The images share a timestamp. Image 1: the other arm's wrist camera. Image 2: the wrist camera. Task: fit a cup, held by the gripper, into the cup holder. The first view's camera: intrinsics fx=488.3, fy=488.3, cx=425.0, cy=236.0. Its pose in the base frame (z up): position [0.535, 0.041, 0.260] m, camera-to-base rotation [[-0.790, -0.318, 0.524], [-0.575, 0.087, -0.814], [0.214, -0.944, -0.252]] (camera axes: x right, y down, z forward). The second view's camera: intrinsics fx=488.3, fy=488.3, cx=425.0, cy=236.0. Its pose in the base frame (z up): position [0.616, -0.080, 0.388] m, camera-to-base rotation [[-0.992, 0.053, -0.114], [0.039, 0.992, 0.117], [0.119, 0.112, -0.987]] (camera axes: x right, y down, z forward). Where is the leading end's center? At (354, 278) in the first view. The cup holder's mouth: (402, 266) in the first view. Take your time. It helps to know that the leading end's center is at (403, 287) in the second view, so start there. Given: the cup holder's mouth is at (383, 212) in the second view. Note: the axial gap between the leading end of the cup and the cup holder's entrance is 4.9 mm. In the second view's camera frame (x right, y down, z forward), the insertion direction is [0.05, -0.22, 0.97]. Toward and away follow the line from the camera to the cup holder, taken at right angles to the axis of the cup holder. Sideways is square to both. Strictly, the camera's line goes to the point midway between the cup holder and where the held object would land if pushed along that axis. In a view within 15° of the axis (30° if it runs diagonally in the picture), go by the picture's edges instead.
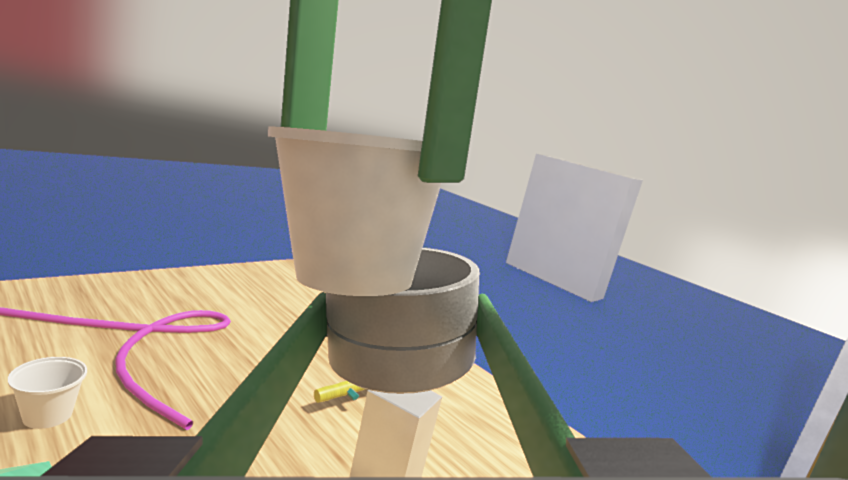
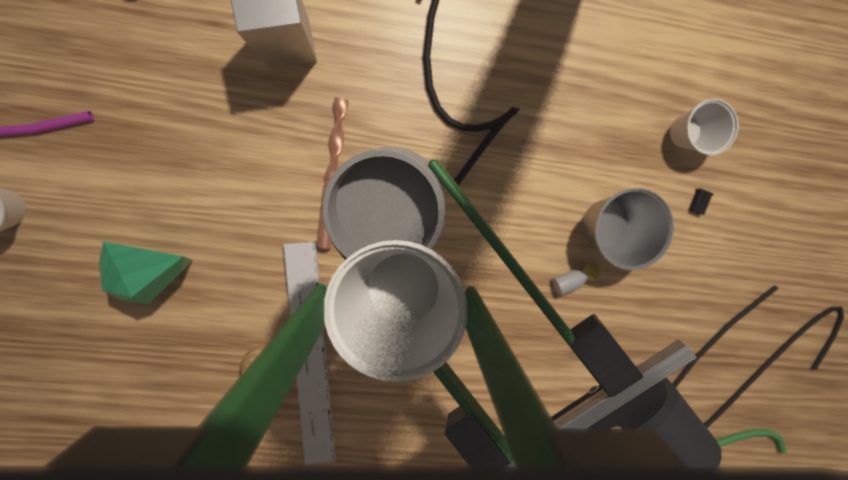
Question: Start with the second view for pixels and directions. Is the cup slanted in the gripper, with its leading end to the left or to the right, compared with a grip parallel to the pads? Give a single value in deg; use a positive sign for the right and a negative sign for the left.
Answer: +4
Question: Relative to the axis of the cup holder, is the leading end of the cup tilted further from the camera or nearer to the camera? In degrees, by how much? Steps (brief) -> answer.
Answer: Leading end at (403, 287)
30 mm back along its center line: (396, 309)
If it were straight, that would be at (394, 320)
The difference has a component of 10.2 px nearer to the camera
At about 3.19 px/mm, that's 10.2 / 3.19 = 3.2 mm
Its tail end leans asin(3.2 / 30) = 6° that way, so its leading end points further from the camera
Final answer: 6 degrees further
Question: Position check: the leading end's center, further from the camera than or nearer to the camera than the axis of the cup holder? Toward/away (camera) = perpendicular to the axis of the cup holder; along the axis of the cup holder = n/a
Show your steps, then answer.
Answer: The second view: leading end at (403, 287), cup holder at (383, 212)
The first view: leading end at (354, 278), cup holder at (402, 266)
Let g be the gap along the axis, d the offset away from the second view's camera, and s the offset to the right in the second view
s ≈ 17.4 mm
In the second view it looks 17.0 mm out along the axis: 0.22 g + 0.95 d - 0.23 s = 17.0
In the first view it looks -2.9 mm out along the axis: 0.95 g - 0.13 d - 0.27 s = -2.9
Solving: g = 4.8 mm, d = 21.0 mm
Final answer: further
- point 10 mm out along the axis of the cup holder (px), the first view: (403, 232)
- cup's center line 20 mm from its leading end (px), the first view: (361, 193)
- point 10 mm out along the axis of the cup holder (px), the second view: (379, 217)
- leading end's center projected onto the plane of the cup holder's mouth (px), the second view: (404, 283)
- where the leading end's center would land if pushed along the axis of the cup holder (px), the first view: (355, 298)
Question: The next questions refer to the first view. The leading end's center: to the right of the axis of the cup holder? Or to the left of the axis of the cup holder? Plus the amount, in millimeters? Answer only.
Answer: 12.4 mm left
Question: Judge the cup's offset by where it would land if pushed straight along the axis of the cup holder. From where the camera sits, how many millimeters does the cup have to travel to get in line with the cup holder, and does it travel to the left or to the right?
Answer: 12.4 mm, to the right
